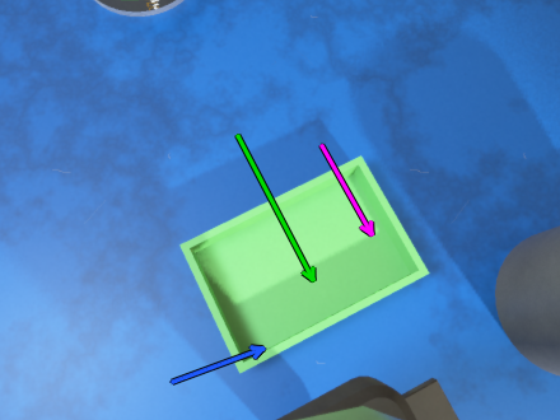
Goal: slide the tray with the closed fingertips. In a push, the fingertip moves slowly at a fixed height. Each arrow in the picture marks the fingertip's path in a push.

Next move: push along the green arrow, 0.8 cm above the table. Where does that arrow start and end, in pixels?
From (238, 136) to (313, 279)

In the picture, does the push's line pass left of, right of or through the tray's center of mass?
Through it

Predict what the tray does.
It slides along with almost no turn.
